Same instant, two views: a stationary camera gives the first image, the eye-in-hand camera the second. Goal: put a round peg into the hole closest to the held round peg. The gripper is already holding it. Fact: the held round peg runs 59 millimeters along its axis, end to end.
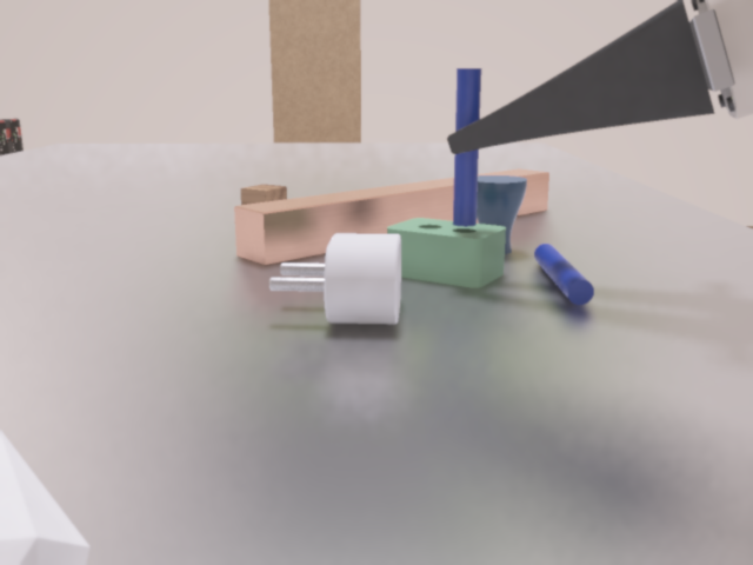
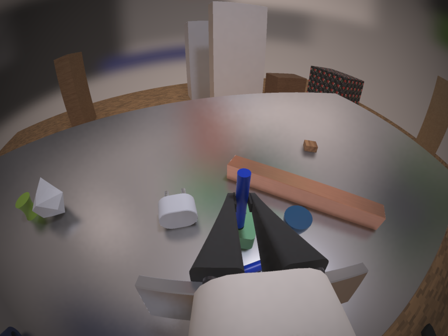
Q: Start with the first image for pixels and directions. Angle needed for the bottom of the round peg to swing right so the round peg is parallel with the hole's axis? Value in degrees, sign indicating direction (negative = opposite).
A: 0
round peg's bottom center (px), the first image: (464, 224)
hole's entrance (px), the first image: (464, 230)
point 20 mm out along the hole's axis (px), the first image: (465, 179)
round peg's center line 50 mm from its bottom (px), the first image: (468, 92)
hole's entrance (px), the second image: (238, 225)
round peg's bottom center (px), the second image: (239, 224)
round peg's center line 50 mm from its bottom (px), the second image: (243, 182)
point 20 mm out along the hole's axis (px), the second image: (240, 211)
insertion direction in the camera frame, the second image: [0.00, 0.78, 0.63]
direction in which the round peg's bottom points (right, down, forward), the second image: [0.00, 0.78, 0.63]
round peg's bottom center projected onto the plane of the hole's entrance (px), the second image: (238, 225)
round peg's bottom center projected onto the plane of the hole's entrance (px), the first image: (464, 230)
